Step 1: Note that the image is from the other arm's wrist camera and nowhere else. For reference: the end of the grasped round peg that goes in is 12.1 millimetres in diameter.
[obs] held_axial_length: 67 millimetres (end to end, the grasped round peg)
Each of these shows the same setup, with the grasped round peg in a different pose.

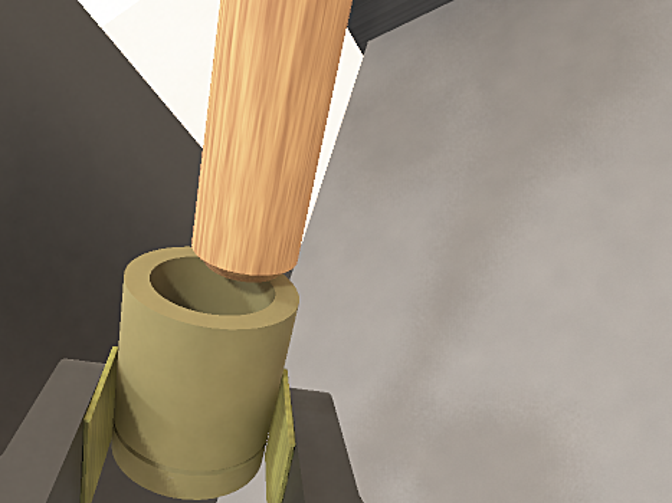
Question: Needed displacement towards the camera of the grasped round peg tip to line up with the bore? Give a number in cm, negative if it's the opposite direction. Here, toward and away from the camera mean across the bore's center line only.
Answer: 0.35
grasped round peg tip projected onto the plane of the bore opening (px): (241, 275)
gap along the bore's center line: 0.13 cm

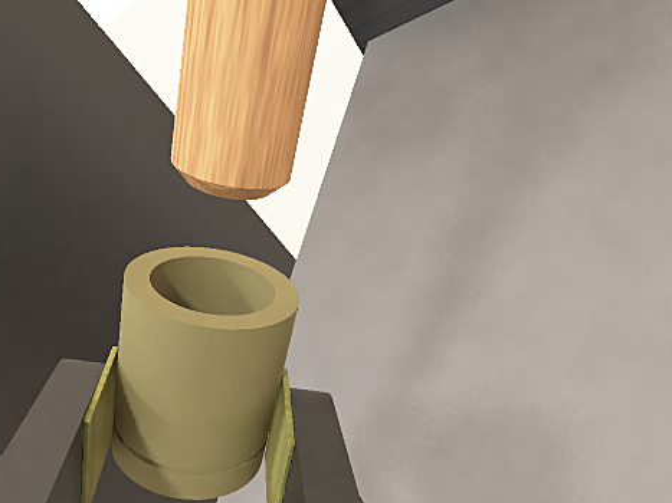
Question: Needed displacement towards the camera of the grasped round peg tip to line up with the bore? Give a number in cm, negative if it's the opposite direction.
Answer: 0.00
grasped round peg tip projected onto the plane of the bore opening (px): (213, 283)
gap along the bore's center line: 1.13 cm

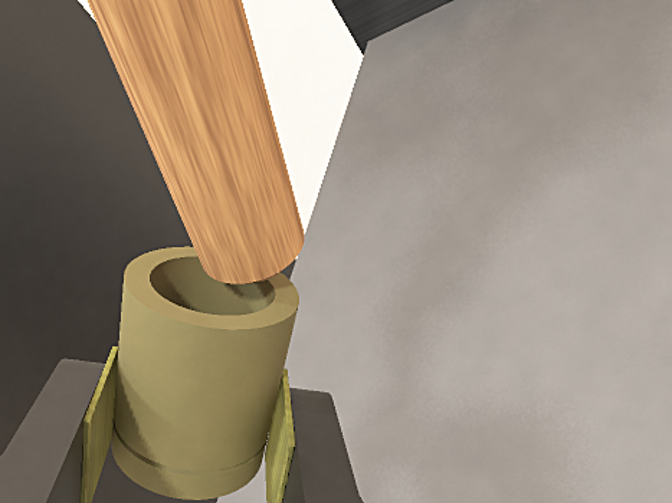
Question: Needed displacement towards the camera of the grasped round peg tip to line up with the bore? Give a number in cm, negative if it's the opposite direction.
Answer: 0.40
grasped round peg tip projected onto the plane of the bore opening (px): (252, 275)
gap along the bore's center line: 0.23 cm

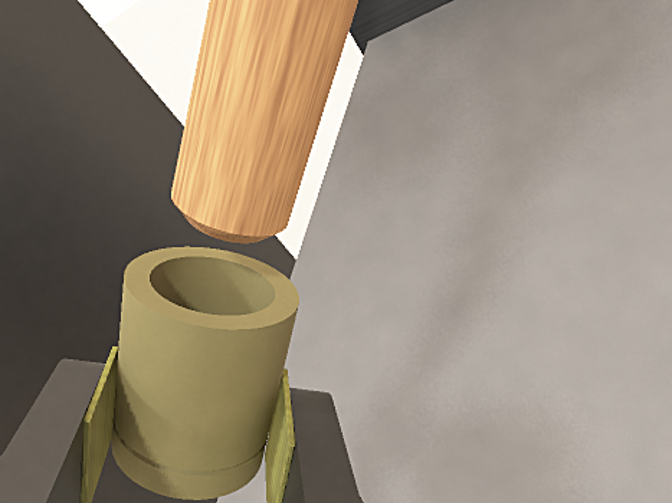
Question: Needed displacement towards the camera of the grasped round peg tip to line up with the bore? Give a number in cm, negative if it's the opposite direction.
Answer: -0.16
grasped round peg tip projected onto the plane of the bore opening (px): (215, 290)
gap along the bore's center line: 0.79 cm

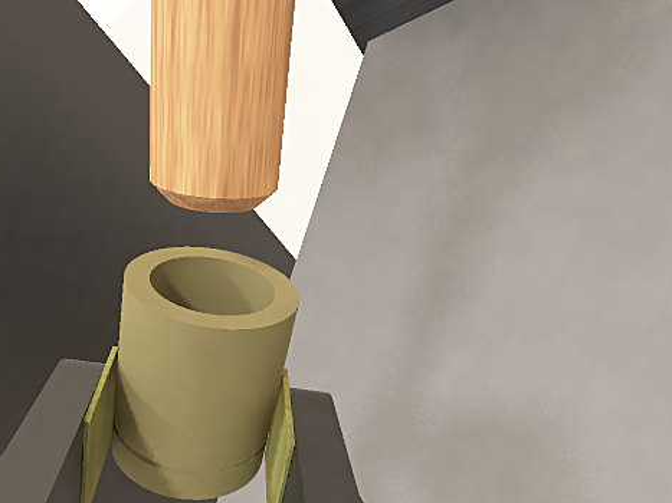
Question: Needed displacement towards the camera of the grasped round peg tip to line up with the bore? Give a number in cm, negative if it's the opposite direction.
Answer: -0.45
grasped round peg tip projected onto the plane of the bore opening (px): (199, 301)
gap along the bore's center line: 1.10 cm

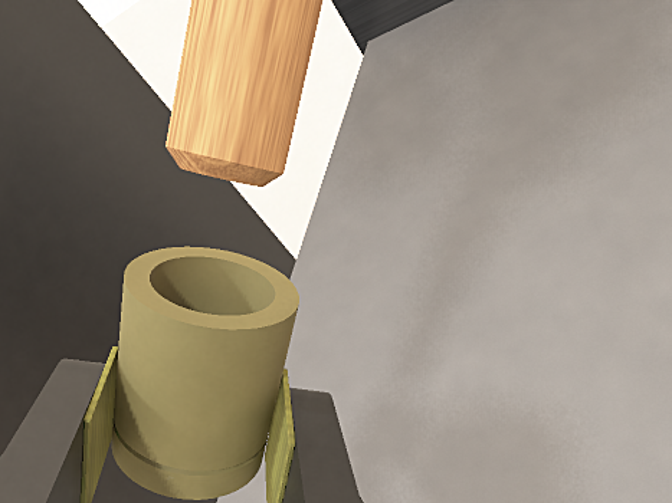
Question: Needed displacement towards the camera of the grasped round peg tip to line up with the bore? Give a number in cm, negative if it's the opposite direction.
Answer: 0.02
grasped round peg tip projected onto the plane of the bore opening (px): (206, 281)
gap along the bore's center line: 1.19 cm

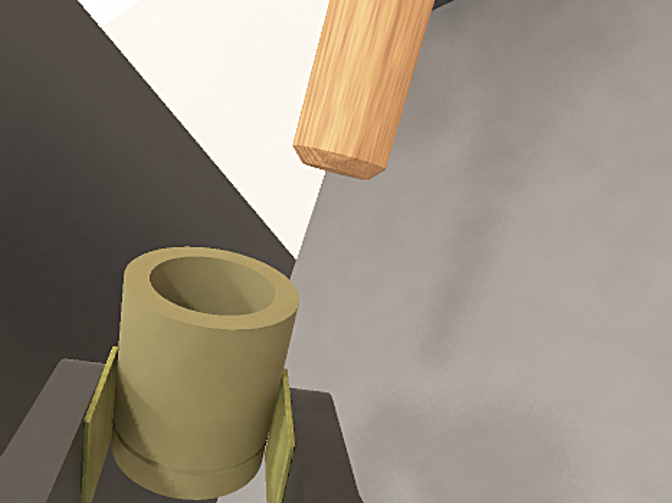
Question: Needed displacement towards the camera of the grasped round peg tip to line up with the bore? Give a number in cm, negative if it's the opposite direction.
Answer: 1.75
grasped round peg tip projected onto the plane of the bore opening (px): (317, 245)
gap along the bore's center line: 1.01 cm
